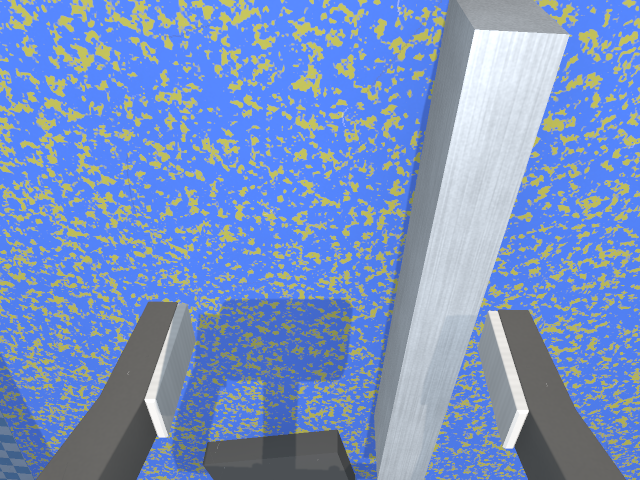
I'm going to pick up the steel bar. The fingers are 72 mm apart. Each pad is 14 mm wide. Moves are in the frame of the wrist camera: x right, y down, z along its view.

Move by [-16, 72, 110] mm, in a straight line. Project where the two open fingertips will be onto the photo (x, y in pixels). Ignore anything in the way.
[216, 441] and [373, 446]

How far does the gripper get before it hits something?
About 76 mm

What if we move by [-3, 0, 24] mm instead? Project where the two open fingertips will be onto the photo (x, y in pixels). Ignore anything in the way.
[203, 309] and [447, 314]

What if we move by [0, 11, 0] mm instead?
[192, 365] and [482, 373]

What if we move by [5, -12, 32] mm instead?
[233, 265] and [467, 270]
